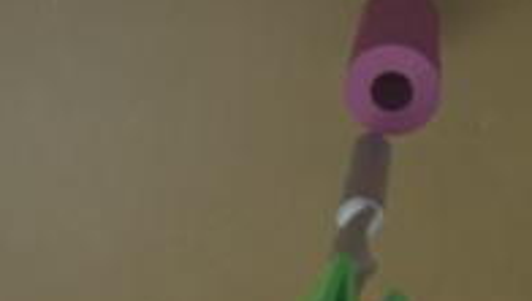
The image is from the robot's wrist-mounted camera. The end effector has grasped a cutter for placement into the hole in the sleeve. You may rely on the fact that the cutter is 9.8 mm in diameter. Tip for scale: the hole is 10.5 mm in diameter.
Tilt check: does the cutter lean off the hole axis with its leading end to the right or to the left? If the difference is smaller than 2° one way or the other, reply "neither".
neither
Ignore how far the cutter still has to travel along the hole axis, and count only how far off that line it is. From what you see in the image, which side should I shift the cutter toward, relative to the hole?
The right
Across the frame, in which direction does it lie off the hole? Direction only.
left
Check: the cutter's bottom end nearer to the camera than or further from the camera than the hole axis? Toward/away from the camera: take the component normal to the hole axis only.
Further
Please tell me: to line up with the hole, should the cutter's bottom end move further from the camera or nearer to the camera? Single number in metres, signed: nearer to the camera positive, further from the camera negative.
0.0136
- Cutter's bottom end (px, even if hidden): x=371, y=149
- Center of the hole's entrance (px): x=391, y=91
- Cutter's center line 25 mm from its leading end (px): x=363, y=195
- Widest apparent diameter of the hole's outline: 44 px
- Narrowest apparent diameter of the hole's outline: 41 px
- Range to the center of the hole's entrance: 21.7 cm
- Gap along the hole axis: 0.0048 m
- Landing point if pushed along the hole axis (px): x=373, y=141
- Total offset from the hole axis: 0.0139 m
